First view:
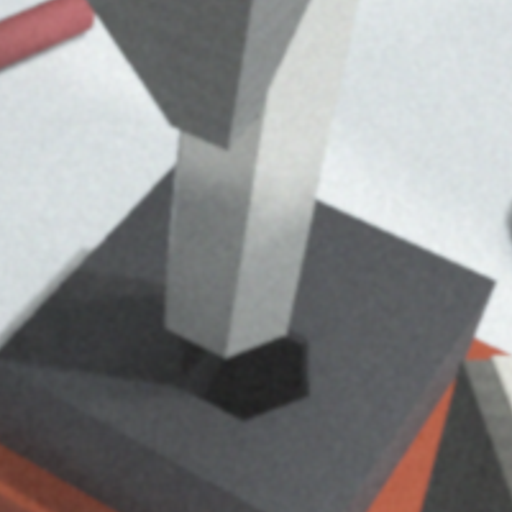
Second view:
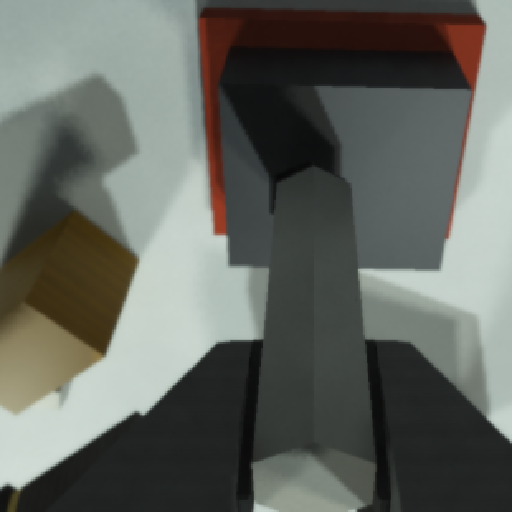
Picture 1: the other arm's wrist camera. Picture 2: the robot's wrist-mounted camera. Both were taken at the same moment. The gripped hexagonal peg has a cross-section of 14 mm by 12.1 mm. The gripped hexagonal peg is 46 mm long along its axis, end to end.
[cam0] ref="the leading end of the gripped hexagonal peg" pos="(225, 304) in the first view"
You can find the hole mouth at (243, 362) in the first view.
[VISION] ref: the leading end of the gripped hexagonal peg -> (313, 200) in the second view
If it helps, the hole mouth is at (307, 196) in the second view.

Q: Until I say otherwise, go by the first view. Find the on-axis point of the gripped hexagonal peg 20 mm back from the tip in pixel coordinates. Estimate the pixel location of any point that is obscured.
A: (247, 152)

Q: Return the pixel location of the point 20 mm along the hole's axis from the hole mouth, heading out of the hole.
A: (268, 223)

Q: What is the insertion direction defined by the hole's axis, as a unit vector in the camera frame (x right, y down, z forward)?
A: [0.00, 0.58, 0.81]

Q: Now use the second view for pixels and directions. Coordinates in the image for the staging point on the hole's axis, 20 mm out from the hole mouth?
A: (305, 278)

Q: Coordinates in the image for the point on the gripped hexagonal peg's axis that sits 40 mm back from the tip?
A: (313, 425)

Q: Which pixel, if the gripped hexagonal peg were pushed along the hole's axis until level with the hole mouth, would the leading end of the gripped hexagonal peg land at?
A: (313, 180)

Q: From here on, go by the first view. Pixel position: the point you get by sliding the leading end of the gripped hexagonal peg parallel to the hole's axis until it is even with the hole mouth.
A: (219, 341)

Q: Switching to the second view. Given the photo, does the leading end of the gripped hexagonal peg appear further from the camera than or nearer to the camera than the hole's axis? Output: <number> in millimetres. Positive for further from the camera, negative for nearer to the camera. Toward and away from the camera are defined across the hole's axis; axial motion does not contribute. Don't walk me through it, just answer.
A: -4

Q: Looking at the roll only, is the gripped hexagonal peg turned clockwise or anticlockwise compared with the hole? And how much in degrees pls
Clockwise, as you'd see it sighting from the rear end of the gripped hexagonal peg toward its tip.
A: anticlockwise, 1°

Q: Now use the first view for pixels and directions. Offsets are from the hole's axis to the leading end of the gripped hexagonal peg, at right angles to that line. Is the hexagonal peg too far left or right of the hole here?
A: left
